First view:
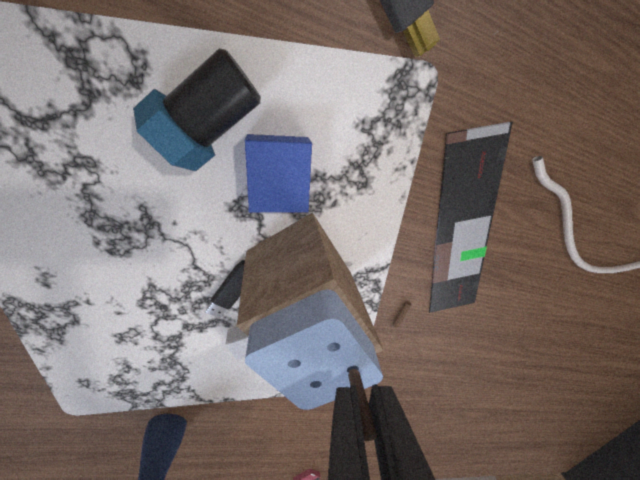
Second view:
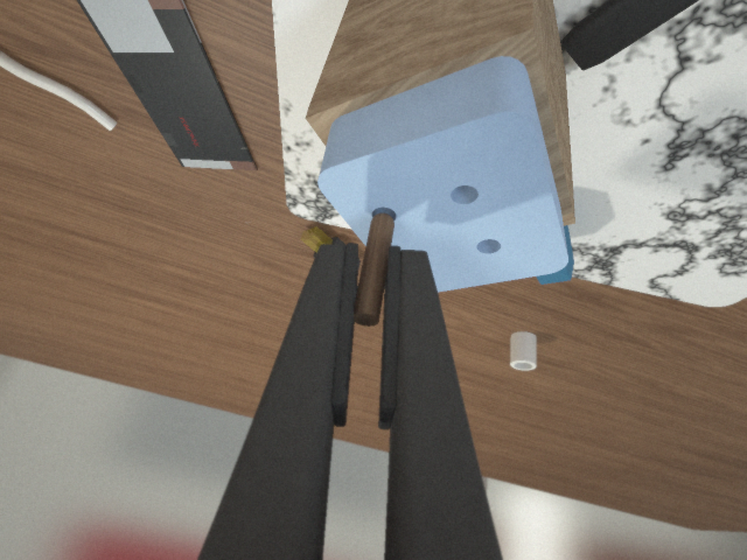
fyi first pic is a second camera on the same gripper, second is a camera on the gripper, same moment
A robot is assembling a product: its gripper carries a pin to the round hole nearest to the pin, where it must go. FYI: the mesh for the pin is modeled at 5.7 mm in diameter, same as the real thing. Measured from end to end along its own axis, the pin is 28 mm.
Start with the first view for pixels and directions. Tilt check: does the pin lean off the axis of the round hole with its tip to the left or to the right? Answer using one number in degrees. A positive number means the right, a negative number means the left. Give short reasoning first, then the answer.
Tip at [352, 369]
20 mm back along its center line: [364, 414]
If it were straight, that would be at [362, 414]
The difference has a component of 2.0 px to the right
At about 2.44 px/mm, that's 2.0 / 2.44 = 0.8 mm
Its back end leans asin(0.8 / 20) = 2° that way, so its tip points to the left
So: -2
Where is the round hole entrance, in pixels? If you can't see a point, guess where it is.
[352, 369]
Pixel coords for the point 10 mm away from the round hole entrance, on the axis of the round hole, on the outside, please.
[357, 390]
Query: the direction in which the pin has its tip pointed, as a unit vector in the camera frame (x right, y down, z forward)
[-0.13, -0.52, 0.84]
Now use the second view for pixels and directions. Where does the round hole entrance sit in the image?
[384, 215]
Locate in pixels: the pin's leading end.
[384, 216]
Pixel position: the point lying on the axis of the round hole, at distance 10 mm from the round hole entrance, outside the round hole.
[380, 248]
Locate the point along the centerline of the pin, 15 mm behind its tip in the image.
[374, 266]
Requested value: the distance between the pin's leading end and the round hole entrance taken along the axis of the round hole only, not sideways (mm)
0.2
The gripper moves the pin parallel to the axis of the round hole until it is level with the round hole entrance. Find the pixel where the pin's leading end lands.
[384, 215]
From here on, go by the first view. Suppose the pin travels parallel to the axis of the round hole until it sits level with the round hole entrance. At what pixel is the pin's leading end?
[352, 369]
